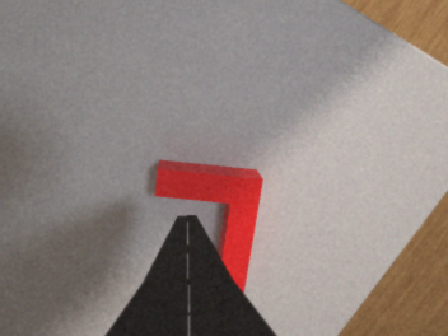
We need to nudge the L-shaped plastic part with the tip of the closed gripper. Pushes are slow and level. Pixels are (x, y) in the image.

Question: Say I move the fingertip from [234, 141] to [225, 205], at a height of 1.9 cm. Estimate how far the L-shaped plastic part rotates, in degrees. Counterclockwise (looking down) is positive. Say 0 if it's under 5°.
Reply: 0
